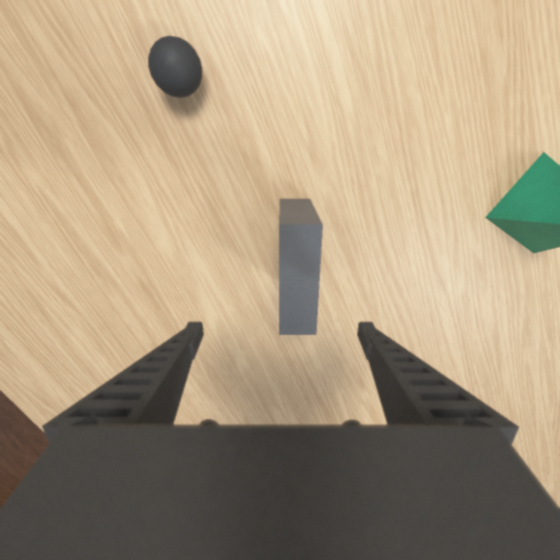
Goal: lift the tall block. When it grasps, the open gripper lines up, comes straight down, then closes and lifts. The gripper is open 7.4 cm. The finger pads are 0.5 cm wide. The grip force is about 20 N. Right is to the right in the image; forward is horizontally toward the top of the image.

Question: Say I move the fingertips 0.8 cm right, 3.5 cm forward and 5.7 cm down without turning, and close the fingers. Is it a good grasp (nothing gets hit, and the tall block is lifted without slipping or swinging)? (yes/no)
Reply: yes
